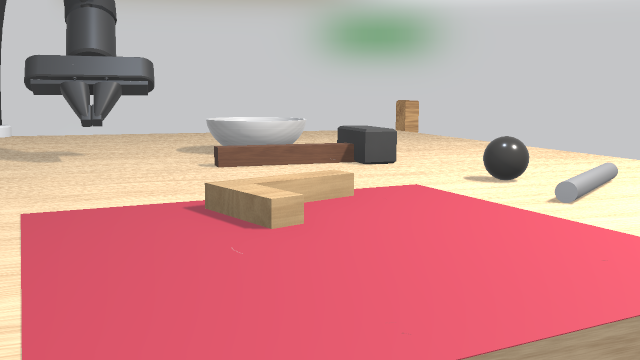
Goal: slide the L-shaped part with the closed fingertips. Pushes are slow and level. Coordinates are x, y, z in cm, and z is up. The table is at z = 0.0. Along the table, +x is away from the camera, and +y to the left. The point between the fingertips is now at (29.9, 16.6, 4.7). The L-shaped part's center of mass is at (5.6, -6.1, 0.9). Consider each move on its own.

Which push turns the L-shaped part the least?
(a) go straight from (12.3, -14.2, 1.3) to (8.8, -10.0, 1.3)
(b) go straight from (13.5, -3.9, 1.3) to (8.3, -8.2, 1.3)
(a)
